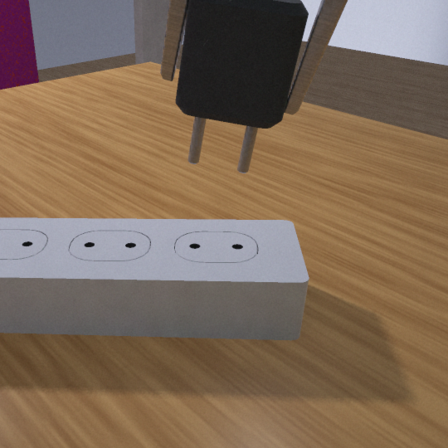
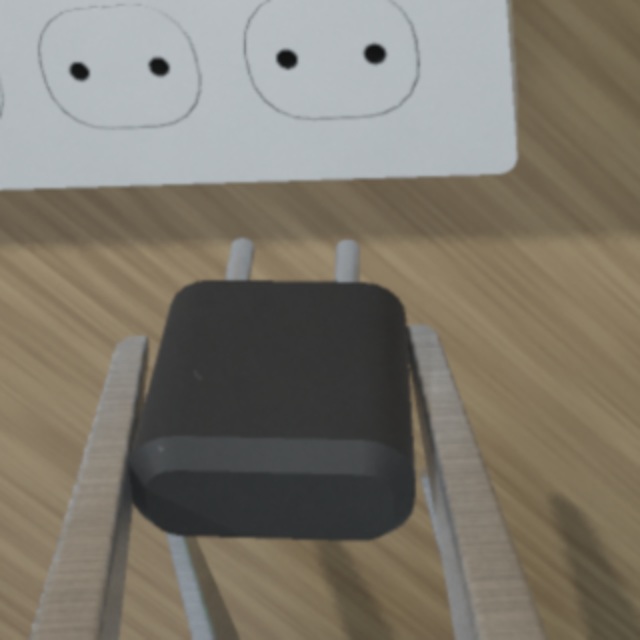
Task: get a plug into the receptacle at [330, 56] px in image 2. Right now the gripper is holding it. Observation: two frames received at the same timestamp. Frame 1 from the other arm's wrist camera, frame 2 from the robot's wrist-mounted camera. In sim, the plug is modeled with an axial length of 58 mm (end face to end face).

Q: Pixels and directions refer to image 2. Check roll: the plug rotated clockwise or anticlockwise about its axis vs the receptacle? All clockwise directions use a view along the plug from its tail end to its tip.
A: Clockwise

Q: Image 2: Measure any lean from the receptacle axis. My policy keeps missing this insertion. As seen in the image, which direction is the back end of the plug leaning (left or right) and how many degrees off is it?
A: Right, 8 degrees

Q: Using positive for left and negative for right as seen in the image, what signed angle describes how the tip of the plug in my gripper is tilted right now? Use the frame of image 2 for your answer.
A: 8°

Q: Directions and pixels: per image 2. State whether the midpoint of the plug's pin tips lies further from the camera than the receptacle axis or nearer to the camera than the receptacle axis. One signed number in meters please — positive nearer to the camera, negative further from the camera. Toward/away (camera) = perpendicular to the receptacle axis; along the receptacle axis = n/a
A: -0.017

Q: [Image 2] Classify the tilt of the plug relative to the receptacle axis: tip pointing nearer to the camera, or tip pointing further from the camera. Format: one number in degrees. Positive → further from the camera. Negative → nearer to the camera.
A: 2

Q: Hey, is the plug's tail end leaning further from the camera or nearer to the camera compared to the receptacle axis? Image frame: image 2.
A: Nearer
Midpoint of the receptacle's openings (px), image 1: [216, 246]
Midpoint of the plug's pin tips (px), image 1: [217, 166]
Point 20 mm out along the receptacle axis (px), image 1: [218, 204]
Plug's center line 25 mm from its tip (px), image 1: [230, 99]
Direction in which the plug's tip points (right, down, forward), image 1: [-0.10, 0.79, 0.60]
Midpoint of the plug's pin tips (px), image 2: [295, 247]
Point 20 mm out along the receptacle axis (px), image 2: [313, 99]
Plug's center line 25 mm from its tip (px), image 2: [286, 339]
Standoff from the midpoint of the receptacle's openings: 0.043 m
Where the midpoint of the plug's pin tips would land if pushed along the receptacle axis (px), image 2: [334, 132]
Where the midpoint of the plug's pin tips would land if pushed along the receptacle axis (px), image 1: [212, 266]

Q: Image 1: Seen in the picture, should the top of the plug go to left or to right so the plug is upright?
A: left
